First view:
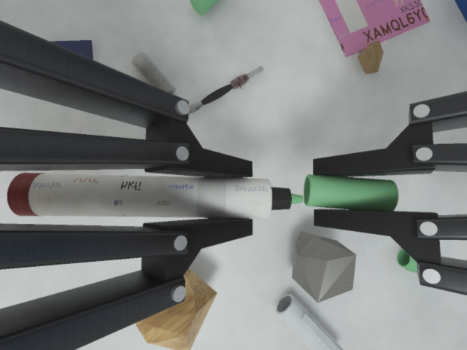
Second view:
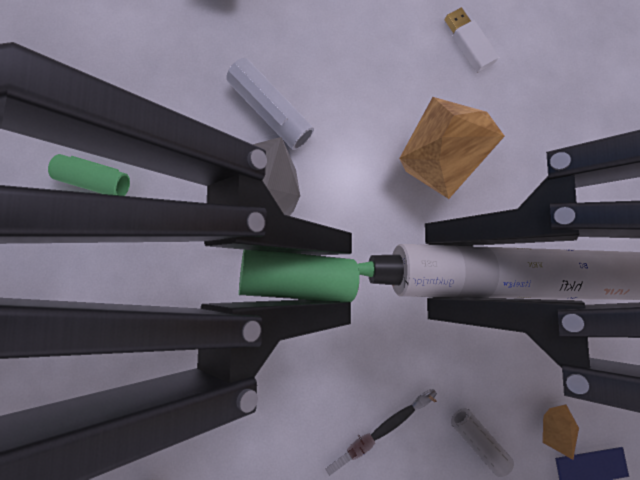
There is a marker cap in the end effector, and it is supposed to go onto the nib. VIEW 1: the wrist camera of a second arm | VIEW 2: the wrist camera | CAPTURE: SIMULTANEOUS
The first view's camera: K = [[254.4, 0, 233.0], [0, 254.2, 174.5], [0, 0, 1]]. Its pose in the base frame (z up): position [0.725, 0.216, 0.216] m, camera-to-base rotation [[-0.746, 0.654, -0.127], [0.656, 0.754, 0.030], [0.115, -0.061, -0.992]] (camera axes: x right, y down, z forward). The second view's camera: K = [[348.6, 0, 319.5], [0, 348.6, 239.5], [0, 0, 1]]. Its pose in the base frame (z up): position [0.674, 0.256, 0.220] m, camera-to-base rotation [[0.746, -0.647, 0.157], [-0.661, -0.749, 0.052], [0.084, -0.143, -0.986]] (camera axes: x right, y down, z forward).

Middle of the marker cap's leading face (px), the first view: (306, 190)
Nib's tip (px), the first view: (302, 199)
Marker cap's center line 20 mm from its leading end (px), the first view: (353, 193)
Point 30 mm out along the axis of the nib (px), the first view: (366, 200)
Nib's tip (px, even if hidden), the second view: (353, 268)
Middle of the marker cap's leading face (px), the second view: (351, 280)
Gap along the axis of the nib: 1 mm
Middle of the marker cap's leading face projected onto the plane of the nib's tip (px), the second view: (355, 280)
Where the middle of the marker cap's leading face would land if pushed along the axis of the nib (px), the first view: (304, 190)
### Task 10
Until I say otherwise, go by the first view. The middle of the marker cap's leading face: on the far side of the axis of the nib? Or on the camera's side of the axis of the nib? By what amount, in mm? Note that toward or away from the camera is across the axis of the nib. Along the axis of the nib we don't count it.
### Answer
3 mm to the camera's side
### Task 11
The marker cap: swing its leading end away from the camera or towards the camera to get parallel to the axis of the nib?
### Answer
Towards
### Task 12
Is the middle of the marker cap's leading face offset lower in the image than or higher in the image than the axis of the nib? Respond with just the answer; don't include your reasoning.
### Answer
Higher
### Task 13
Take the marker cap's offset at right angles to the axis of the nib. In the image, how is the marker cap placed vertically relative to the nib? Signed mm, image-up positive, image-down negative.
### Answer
+4 mm
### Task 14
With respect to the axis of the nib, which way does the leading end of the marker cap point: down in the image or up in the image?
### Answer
Up
